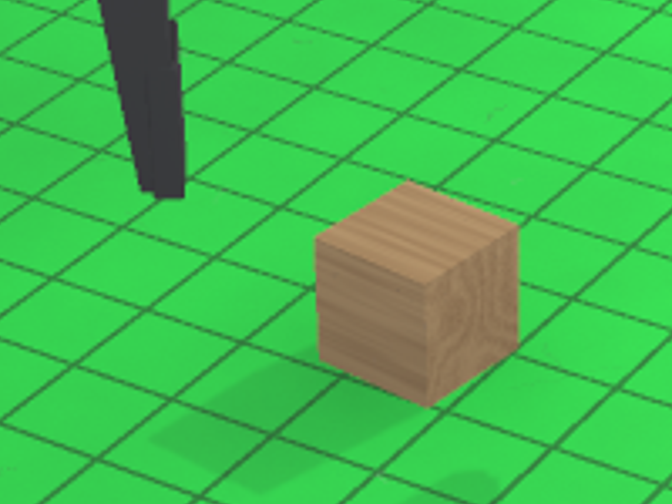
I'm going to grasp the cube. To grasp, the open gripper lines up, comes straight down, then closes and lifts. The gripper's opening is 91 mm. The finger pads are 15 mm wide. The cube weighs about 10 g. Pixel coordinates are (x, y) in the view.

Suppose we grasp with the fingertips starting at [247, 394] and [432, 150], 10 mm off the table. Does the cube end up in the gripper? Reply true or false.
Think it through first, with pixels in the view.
Way in: clear.
The fingers overlap it by 15 mm from their tips.
They meet a corner or a slope.
That's too steep for friction to hold.
Answer: false
